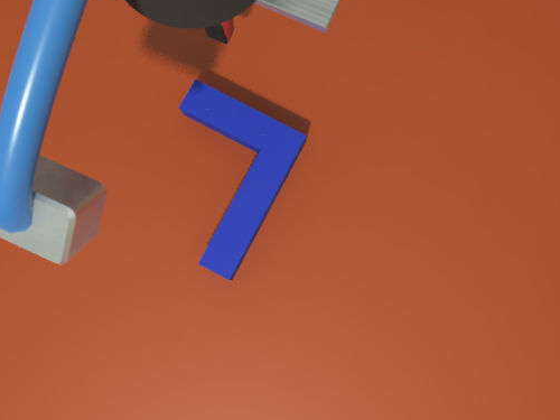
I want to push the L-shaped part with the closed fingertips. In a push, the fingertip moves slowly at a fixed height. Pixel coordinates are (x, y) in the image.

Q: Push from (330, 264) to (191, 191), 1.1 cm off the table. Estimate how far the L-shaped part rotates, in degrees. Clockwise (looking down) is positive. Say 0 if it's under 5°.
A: 45
